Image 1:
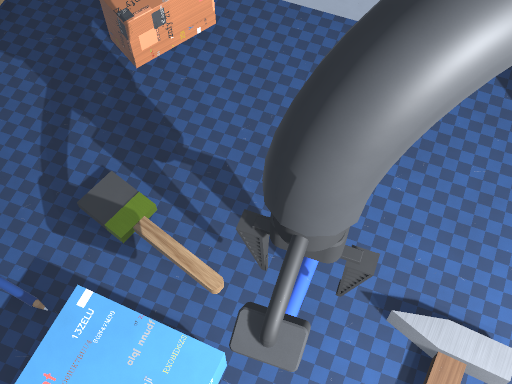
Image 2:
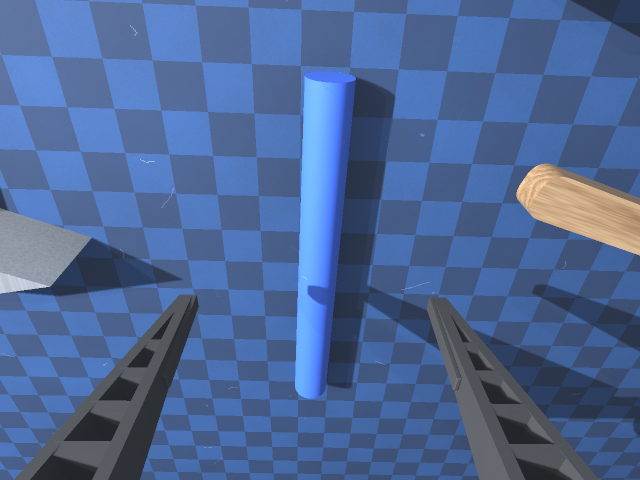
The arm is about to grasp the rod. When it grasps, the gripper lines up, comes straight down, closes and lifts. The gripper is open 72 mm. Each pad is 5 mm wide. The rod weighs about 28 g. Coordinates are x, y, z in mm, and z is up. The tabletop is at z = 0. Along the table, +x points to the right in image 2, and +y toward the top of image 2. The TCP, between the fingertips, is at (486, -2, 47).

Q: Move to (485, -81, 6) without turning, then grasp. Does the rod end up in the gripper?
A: Yes.
